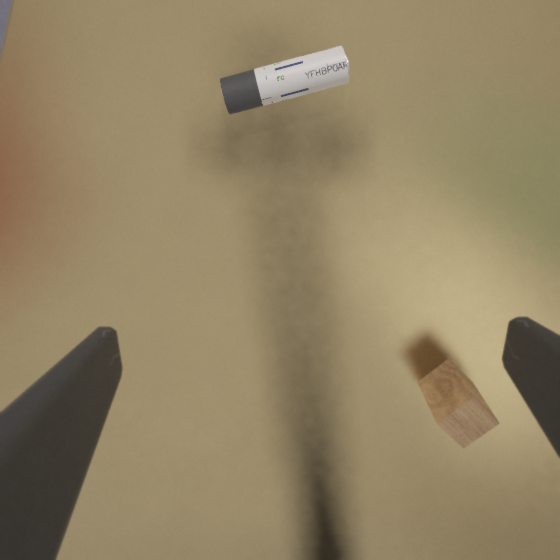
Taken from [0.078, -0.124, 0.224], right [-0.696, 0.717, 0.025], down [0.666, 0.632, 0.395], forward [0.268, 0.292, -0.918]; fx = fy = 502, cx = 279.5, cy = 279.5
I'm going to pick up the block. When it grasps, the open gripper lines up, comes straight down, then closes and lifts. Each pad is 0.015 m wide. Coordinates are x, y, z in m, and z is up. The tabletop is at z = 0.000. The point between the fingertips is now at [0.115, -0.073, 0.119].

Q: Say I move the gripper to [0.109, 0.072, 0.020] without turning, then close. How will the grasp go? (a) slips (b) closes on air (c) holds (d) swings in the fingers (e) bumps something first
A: c
